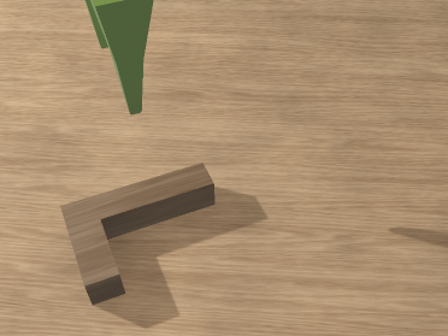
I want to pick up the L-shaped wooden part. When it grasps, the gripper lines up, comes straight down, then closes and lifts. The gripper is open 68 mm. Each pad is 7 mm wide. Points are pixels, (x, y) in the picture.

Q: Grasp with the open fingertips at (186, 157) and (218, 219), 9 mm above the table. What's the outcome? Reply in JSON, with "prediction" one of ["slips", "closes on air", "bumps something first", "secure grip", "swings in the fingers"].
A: {"prediction": "secure grip"}
